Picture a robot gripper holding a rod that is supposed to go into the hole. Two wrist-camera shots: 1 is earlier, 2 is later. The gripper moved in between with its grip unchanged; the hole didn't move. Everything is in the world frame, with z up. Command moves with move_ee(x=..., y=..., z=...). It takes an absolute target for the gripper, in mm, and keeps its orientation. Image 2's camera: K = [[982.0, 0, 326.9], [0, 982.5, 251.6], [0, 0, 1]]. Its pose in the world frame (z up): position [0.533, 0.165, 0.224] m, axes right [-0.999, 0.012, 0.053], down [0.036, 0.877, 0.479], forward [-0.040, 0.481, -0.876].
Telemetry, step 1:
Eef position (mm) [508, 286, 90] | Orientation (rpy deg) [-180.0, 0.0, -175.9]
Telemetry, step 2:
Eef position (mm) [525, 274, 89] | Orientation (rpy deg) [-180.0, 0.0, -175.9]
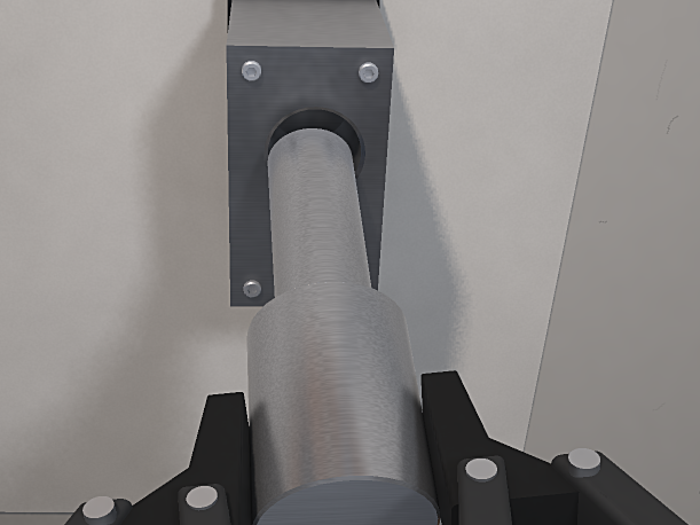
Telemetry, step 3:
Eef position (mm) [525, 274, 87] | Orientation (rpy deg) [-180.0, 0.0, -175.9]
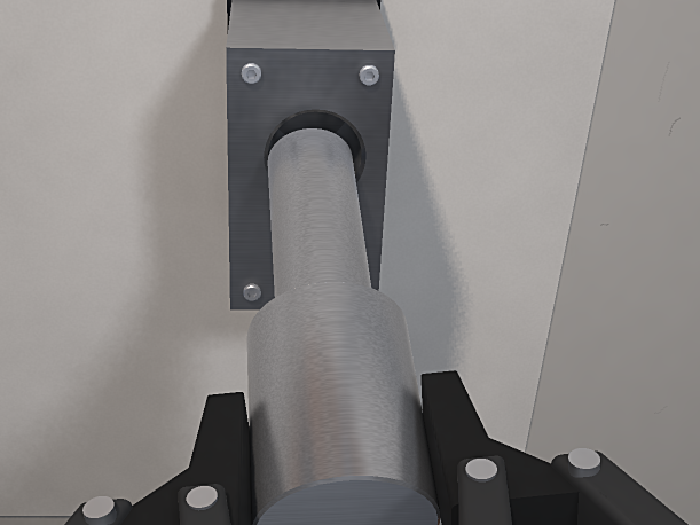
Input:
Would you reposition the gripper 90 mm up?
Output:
move_ee(x=525, y=274, z=177)
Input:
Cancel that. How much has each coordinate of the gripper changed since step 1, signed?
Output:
[17, -12, -3]
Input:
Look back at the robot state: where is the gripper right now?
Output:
[525, 274, 87]
